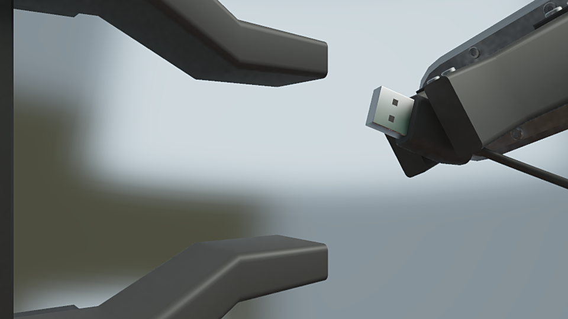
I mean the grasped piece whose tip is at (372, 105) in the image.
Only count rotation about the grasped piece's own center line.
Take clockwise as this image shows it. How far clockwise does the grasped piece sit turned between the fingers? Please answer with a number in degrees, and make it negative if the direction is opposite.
14
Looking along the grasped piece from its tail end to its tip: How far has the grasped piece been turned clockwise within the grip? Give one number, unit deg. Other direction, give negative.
-14
